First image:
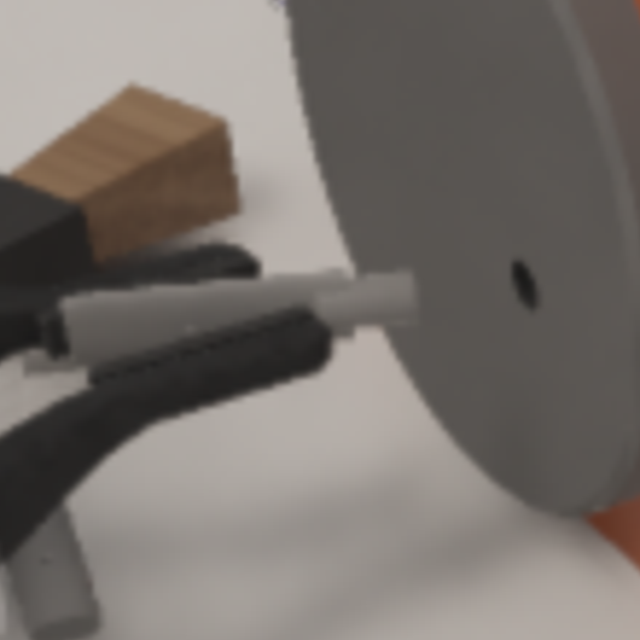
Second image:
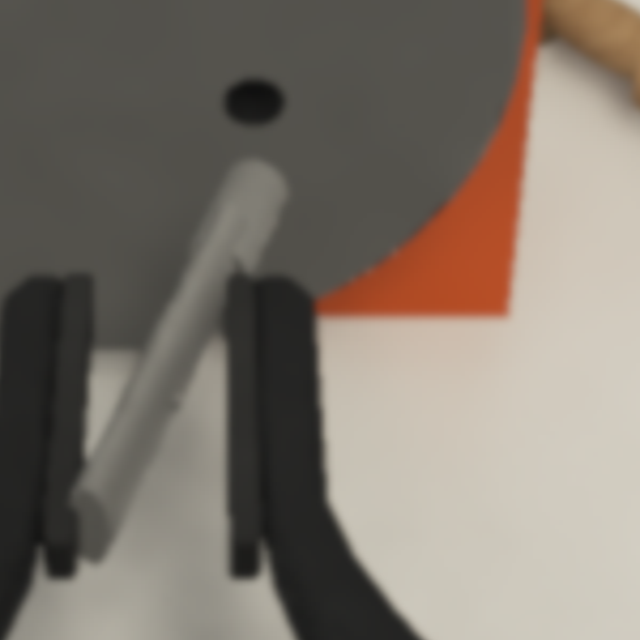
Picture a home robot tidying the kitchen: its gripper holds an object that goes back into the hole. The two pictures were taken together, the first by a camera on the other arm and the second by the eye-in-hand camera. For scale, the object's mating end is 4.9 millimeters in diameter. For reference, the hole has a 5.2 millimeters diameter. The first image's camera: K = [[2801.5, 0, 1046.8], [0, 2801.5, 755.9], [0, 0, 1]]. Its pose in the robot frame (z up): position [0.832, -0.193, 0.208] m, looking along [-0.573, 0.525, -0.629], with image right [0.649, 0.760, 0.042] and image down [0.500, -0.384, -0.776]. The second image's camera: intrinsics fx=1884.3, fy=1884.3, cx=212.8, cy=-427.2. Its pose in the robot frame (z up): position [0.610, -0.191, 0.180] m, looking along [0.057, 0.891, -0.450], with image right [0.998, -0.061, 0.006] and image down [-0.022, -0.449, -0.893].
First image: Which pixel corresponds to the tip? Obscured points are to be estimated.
(415, 296)

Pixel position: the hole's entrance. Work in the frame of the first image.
(524, 284)

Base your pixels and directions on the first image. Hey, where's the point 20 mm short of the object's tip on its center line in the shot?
(196, 319)

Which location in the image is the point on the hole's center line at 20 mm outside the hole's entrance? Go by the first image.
(334, 343)

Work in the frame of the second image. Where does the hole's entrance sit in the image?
(254, 102)

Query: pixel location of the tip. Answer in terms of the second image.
(258, 183)

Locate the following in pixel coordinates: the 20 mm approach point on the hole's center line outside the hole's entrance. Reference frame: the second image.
(260, 293)

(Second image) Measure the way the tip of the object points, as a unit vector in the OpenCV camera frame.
[0.36, -0.42, 0.83]

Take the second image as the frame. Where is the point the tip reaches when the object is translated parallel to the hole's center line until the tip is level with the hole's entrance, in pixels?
(254, 81)

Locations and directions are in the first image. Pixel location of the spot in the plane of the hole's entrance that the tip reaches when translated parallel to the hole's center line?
(523, 263)

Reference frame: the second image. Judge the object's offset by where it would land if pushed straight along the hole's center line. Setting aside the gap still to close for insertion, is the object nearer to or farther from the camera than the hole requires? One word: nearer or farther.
nearer

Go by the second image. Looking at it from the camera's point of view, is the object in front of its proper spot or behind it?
front

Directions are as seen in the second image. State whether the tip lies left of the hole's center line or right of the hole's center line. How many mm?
right, 0.1 mm

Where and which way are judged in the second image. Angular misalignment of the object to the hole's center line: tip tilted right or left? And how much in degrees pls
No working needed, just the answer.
right, 22°
